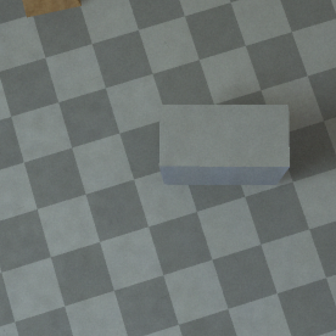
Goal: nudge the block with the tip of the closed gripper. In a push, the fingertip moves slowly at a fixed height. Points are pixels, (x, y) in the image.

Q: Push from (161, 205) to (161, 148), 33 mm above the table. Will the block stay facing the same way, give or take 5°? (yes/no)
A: no
